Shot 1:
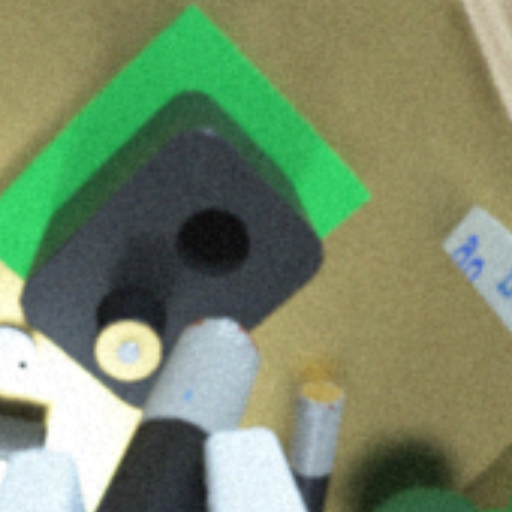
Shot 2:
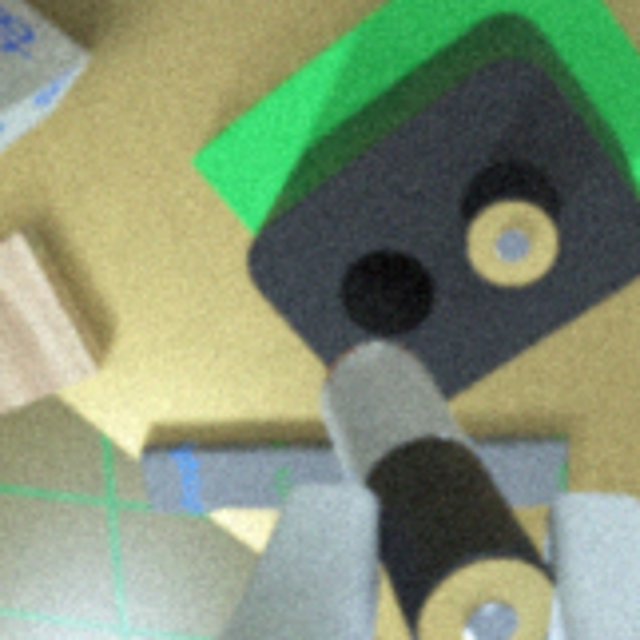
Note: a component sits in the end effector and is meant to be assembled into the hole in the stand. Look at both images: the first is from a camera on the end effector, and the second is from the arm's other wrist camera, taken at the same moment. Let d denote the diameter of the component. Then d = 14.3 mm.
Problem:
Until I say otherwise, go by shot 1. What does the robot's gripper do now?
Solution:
Tilt the component's back end 17 deg right and 4 deg towards the camera, pivoting on its leading end. Shift the component 1.8 mm right and 4.2 mm towards the camera. Then slide it straight in.
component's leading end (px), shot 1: [219, 353]
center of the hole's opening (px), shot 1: [213, 243]
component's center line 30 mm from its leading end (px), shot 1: [170, 470]
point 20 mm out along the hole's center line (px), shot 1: [219, 280]
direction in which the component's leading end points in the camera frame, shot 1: [0.25, -0.57, 0.78]
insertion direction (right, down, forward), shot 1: [-0.03, -0.50, 0.87]
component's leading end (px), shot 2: [373, 393]
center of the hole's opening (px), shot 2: [387, 293]
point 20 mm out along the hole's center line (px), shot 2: [376, 348]
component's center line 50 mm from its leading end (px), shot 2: [488, 619]
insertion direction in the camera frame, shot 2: [-0.03, -0.50, 0.87]
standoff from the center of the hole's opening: 41.1 mm
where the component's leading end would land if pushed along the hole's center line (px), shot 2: [397, 270]
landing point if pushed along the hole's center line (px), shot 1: [207, 263]
